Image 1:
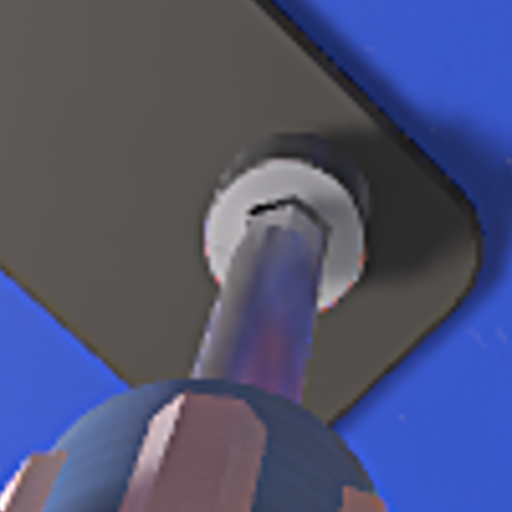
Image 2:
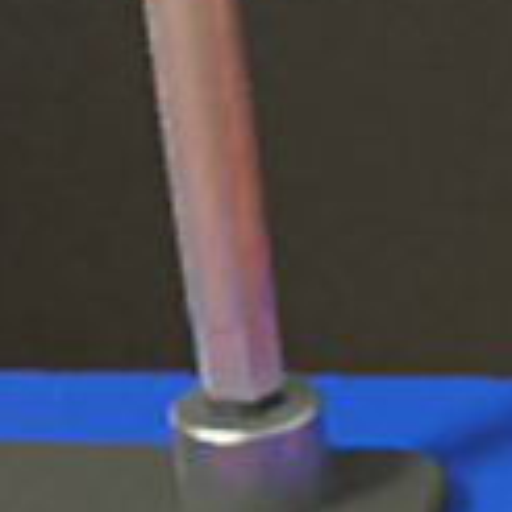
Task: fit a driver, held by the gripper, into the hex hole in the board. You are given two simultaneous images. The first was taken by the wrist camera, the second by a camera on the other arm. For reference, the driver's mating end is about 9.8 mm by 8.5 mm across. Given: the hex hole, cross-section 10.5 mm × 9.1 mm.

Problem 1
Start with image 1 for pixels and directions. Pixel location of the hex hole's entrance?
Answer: x=285, y=241
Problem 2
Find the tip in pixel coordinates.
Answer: x=282, y=246
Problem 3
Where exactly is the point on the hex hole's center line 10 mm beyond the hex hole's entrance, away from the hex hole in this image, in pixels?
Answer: x=278, y=268
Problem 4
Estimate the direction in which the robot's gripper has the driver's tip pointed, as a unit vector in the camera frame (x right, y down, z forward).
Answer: [0.12, -0.48, 0.87]
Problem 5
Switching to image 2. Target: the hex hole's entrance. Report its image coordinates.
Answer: x=246, y=401
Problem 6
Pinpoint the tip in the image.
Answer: x=243, y=387
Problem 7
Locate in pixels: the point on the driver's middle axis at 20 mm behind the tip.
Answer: x=222, y=227
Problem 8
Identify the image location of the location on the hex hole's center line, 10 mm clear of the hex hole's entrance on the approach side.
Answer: x=235, y=323
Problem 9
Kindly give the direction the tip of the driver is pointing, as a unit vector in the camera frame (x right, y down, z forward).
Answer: [0.09, 0.87, 0.49]
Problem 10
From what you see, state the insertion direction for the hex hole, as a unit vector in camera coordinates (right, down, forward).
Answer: [0.10, 0.87, 0.49]
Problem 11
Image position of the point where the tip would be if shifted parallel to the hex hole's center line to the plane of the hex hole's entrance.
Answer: x=245, y=401
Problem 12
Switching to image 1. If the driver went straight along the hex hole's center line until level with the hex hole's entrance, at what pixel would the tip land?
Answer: x=283, y=241
